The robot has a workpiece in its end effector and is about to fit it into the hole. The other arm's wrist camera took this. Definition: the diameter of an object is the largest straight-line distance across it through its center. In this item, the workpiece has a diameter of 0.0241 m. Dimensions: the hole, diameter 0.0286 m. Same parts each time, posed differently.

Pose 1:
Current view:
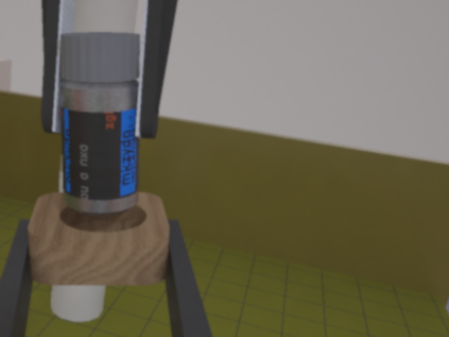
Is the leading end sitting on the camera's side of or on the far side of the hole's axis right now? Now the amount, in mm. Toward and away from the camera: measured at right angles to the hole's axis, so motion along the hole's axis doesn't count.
1.9 mm to the camera's side
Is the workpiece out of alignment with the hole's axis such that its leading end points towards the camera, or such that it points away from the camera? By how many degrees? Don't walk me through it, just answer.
0°
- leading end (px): (100, 204)
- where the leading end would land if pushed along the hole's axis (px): (100, 216)
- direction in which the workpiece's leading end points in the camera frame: [0.00, 0.93, 0.36]

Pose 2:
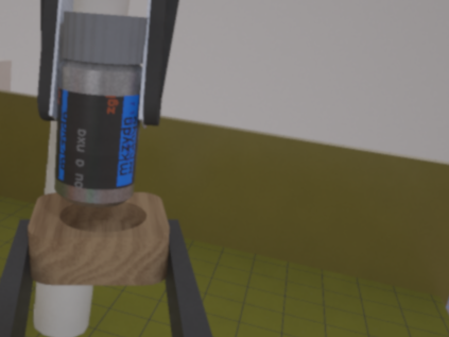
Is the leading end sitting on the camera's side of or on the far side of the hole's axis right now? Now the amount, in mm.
9.2 mm to the camera's side
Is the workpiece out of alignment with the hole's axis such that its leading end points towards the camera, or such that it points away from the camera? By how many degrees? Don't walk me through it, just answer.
1° towards
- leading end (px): (93, 196)
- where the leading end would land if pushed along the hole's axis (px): (93, 225)
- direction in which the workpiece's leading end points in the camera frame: [-0.07, 0.94, 0.34]

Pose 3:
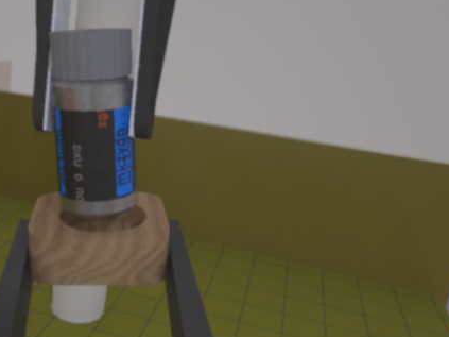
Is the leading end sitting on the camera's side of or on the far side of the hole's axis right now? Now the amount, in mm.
6.6 mm to the camera's side
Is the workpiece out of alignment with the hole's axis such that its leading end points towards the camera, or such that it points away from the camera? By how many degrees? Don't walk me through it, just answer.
0°
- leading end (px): (98, 206)
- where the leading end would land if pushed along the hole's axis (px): (98, 222)
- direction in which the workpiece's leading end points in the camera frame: [0.04, 0.94, 0.35]

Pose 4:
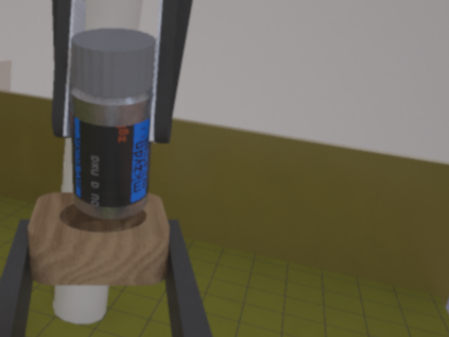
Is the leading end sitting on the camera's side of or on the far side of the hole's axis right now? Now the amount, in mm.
1.3 mm to the camera's side
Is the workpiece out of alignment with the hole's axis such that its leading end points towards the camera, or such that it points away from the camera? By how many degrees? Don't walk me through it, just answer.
12° away
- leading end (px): (110, 202)
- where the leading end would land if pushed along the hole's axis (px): (110, 216)
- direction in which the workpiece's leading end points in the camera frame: [-0.01, 0.84, 0.54]

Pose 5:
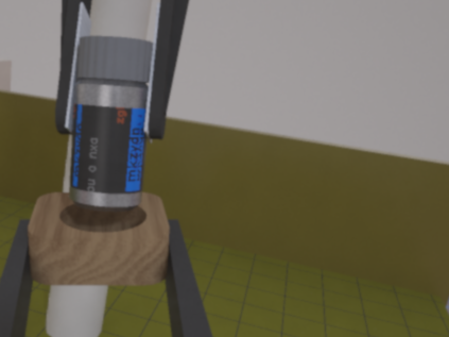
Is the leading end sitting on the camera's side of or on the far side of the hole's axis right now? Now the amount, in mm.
2.5 mm to the far side
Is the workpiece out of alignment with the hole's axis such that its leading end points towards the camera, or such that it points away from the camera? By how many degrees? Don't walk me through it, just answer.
10° towards
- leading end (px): (104, 205)
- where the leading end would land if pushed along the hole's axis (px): (104, 211)
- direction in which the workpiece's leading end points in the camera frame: [-0.07, 0.98, 0.20]

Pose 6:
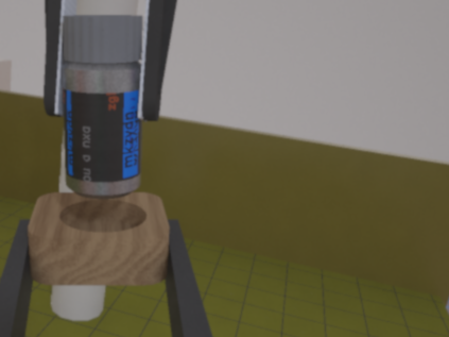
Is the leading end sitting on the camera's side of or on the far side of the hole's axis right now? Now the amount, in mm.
0.0 mm
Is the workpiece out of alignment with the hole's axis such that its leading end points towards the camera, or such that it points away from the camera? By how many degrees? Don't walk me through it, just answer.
0°
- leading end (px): (103, 188)
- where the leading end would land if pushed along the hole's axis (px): (103, 214)
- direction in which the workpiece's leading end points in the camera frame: [0.00, 0.93, 0.36]

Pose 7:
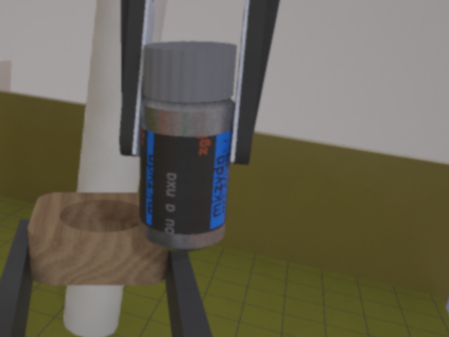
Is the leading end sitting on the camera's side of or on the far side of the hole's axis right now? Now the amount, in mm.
21.3 mm to the camera's side
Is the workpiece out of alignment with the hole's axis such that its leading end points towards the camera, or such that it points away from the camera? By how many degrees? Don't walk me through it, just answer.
1° away
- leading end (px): (181, 235)
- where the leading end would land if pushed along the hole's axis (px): (180, 244)
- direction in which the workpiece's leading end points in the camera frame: [0.01, 0.93, 0.37]

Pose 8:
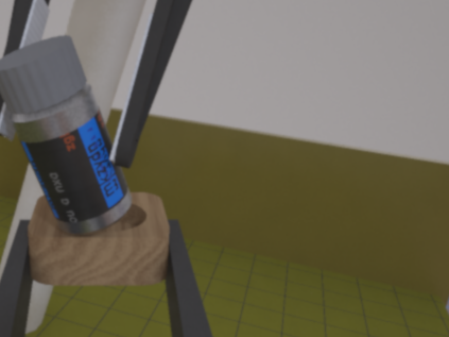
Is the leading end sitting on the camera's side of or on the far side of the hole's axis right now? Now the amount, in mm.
9.9 mm to the camera's side
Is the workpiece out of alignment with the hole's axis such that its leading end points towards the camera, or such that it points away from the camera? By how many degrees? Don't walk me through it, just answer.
9° away
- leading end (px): (96, 214)
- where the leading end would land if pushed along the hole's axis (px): (96, 226)
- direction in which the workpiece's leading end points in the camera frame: [0.32, 0.82, 0.47]
